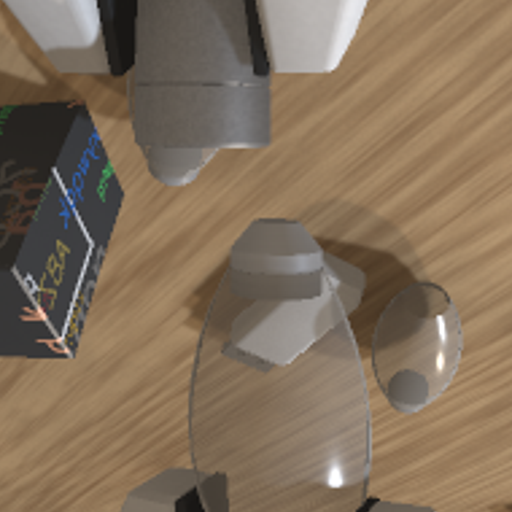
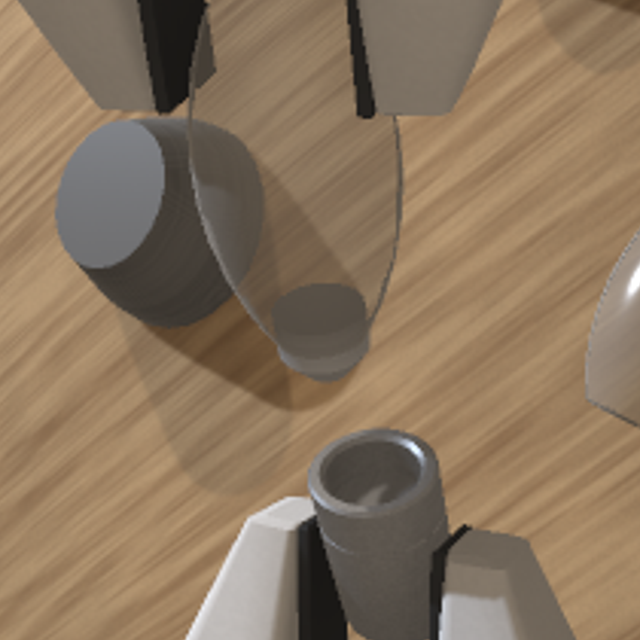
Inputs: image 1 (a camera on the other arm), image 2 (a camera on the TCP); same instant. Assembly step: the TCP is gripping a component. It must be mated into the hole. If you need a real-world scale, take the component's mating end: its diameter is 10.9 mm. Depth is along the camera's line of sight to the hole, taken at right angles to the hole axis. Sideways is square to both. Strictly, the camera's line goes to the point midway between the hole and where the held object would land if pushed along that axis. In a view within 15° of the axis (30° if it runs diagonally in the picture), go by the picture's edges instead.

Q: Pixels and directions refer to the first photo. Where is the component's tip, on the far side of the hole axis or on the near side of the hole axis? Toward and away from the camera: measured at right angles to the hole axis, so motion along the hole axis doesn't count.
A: far side

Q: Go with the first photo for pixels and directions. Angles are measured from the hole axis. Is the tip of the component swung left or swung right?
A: It's swung right.

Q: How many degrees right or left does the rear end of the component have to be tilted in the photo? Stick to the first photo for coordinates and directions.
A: 1.6° right.

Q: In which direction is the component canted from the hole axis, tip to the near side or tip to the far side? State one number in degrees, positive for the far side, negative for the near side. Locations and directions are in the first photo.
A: 0.1

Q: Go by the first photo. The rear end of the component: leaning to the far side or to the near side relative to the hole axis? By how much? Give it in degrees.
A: near side, 0.1°
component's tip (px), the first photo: (276, 221)
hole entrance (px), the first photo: (202, 146)
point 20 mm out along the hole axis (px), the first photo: (207, 322)
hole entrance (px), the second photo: (372, 468)
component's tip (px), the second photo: (328, 368)
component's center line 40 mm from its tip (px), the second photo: (282, 37)
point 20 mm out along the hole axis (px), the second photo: (344, 324)
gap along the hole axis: 8.8 mm
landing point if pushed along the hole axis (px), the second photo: (340, 426)
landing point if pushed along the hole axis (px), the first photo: (275, 145)
